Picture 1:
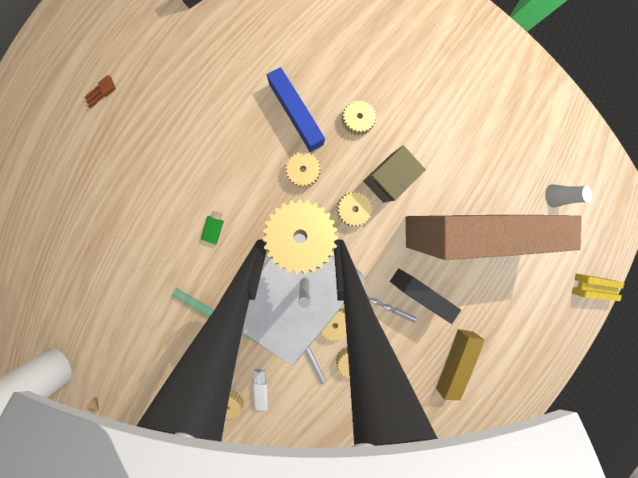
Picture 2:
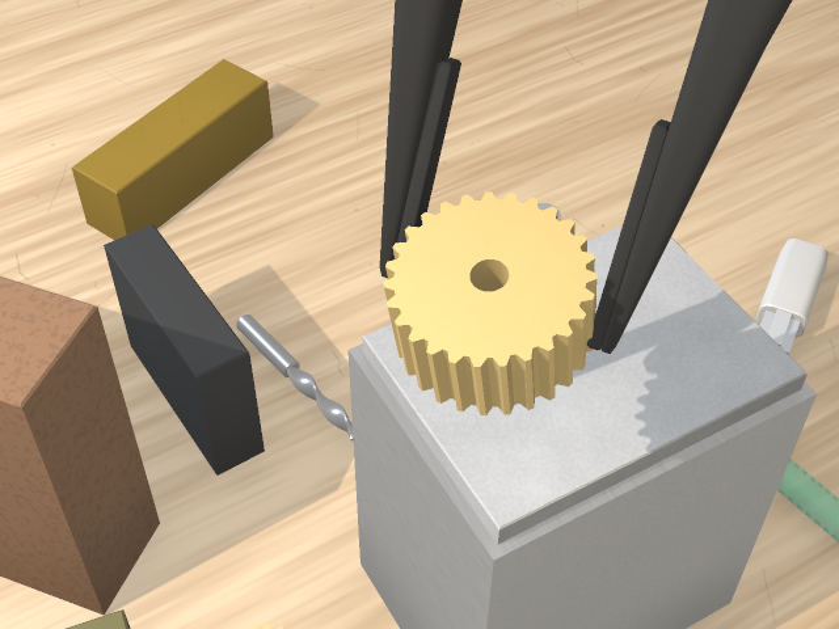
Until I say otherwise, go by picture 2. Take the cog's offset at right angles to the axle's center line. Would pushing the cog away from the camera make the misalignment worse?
No
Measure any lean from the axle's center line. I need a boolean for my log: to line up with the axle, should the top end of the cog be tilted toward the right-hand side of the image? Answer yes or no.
yes
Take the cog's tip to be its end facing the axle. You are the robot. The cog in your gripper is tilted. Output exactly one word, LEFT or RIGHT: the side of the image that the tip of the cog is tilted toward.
RIGHT
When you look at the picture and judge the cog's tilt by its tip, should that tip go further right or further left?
The tip should go further left.
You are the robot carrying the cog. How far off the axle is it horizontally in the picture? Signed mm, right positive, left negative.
-6.8 mm
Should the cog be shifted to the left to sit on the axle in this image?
No
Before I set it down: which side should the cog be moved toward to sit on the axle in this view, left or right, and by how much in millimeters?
Right, 6.8 millimeters
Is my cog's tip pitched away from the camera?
Yes.
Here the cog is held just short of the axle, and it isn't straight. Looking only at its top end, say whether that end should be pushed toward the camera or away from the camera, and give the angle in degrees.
Away from the camera, 9°
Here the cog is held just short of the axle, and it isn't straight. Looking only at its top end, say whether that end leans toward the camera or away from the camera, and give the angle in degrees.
Toward the camera, 9°
